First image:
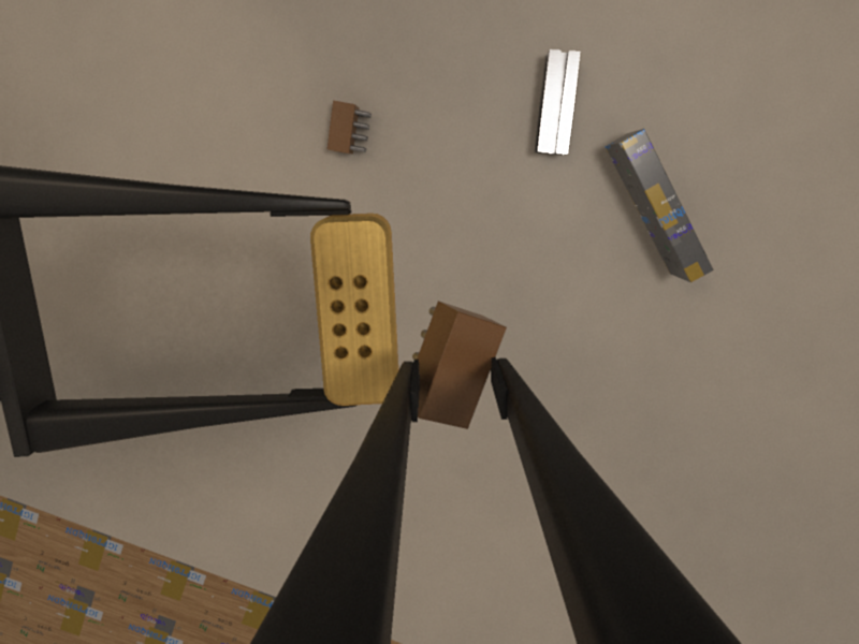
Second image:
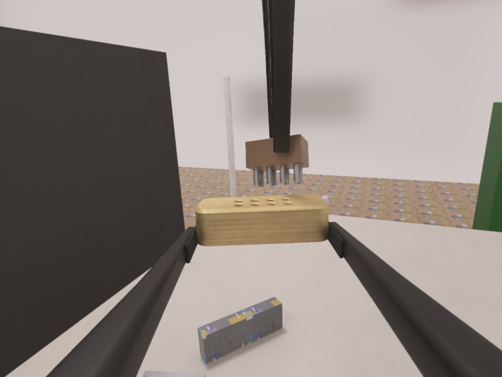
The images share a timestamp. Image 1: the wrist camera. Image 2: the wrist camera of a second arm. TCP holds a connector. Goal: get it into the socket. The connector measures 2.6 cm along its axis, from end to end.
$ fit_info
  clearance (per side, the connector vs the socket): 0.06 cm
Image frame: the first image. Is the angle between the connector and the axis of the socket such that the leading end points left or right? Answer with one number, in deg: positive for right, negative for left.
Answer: -19
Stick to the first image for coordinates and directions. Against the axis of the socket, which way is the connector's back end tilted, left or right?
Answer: Right
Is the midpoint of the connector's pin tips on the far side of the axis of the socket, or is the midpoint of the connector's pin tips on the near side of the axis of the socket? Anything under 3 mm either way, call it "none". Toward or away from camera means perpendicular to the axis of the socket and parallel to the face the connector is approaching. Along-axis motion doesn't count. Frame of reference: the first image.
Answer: Far side
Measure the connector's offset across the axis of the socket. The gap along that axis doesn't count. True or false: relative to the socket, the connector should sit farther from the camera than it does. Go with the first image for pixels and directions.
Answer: False
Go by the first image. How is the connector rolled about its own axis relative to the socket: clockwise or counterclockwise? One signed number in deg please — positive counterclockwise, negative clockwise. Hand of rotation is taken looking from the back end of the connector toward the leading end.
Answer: -23
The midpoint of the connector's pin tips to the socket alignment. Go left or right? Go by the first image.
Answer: Left
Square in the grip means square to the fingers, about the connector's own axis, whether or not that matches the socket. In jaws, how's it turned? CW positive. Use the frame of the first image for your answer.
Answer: +24°
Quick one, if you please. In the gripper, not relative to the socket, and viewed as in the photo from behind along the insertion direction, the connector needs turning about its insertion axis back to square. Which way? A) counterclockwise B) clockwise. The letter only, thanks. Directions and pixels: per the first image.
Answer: A
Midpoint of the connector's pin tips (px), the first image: [431, 348]
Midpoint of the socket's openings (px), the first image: [350, 318]
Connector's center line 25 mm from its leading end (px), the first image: [463, 372]
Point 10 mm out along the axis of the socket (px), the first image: [347, 326]
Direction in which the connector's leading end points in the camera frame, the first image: [-0.37, -0.24, 0.90]
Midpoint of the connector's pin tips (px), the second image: [278, 184]
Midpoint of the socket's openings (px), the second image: [262, 202]
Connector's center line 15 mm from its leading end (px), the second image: [277, 159]
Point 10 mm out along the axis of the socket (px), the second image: [262, 182]
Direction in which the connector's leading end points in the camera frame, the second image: [0.02, 0.99, -0.13]
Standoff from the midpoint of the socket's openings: 3 mm
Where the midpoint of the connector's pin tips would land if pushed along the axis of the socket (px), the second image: [278, 190]
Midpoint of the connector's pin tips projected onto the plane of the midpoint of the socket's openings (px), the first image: [431, 345]
